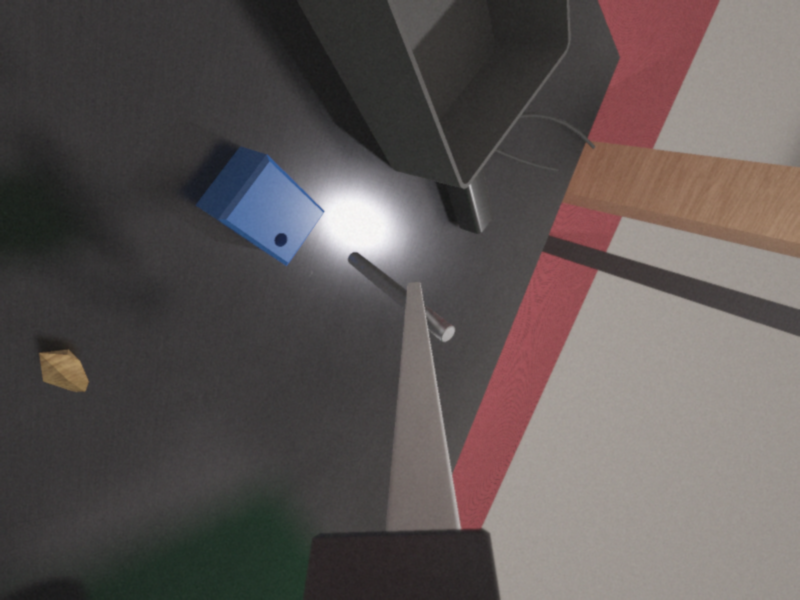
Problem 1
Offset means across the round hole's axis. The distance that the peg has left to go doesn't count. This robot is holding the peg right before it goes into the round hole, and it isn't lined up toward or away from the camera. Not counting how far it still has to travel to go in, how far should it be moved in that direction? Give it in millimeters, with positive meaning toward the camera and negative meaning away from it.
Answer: +6.4 mm

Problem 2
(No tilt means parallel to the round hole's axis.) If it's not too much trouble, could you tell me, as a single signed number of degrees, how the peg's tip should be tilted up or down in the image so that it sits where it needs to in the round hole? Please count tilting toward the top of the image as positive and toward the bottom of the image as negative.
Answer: -8°

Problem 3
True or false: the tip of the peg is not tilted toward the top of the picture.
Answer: False

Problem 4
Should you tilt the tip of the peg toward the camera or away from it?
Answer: toward

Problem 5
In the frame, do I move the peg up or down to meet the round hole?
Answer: down
